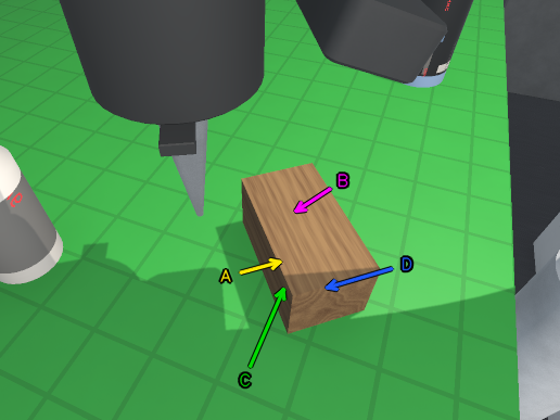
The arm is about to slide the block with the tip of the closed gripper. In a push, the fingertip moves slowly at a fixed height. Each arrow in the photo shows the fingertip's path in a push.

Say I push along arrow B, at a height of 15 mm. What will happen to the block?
It slides, and turns counterclockwise by about 20° (seen from above).
